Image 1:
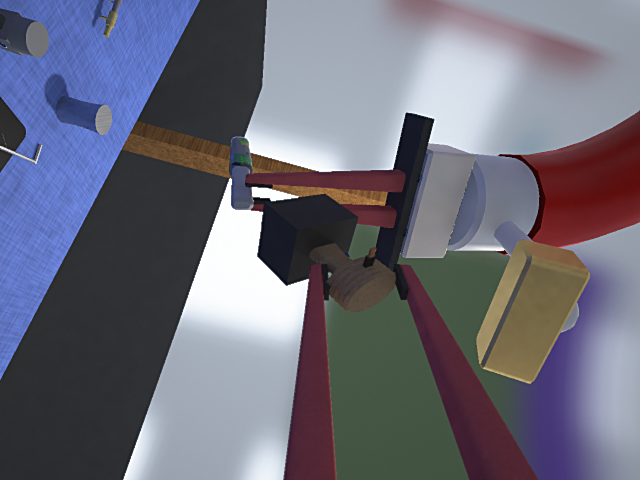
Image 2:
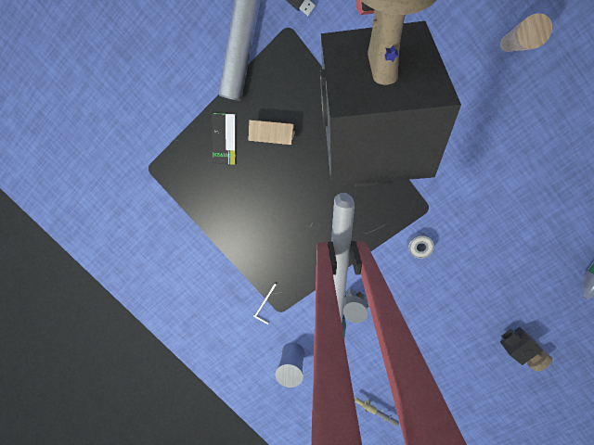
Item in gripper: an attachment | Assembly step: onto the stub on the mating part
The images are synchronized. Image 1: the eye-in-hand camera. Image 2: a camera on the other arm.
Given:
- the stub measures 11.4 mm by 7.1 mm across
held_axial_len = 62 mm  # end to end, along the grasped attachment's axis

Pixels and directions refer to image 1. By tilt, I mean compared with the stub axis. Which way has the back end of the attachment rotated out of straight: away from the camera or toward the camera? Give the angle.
Away from the camera, 14°

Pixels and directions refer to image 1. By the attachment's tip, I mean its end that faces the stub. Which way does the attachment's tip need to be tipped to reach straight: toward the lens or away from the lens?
Away from the lens, by 14°.

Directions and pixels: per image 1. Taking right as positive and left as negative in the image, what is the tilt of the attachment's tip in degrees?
-26°

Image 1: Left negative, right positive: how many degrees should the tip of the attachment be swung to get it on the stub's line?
26°

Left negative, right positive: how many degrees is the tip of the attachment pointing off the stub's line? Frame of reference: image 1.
-26°

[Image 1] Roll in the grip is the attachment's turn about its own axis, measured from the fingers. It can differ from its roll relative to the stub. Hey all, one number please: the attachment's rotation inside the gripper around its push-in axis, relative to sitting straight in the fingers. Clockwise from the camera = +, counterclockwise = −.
13°

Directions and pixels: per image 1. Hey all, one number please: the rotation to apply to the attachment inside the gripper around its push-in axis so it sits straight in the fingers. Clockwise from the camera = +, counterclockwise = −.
-13°

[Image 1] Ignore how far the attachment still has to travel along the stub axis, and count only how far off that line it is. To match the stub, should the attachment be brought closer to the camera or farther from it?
Farther

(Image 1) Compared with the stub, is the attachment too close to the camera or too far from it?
Too close

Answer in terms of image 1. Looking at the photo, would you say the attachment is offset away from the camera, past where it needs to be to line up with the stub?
No

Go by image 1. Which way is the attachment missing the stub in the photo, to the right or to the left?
It's missing it to the right.

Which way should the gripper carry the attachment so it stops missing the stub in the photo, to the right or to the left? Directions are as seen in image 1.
It should carry it to the left.
